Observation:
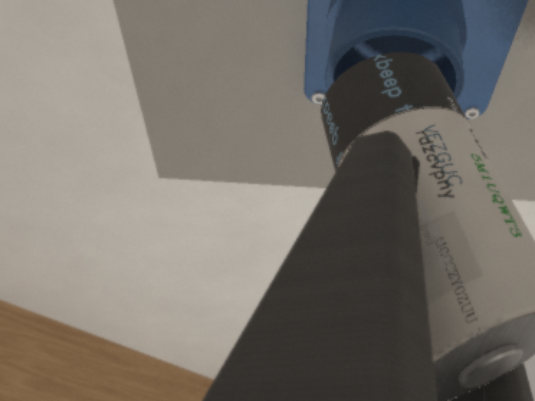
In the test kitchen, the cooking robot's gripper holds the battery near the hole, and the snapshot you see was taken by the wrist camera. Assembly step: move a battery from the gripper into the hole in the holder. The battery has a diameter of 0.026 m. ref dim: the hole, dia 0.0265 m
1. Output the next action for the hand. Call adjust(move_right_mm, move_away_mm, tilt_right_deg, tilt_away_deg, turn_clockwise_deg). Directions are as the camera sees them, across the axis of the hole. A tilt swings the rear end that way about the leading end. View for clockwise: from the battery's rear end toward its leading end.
adjust(2.2, 0.6, -18, 0, 0)
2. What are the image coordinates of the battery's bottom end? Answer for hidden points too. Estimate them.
(384, 99)
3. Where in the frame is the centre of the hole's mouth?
(395, 83)
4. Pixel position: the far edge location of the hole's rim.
(393, 124)
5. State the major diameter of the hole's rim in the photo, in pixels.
123 px
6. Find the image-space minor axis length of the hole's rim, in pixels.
88 px
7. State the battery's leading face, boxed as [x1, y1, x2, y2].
[320, 50, 442, 142]
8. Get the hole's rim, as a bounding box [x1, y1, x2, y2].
[333, 35, 456, 124]
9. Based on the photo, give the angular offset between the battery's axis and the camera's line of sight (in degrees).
48°
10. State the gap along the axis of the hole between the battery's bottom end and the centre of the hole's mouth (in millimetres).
6 mm
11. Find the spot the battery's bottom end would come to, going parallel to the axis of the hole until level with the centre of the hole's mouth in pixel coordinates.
(385, 81)
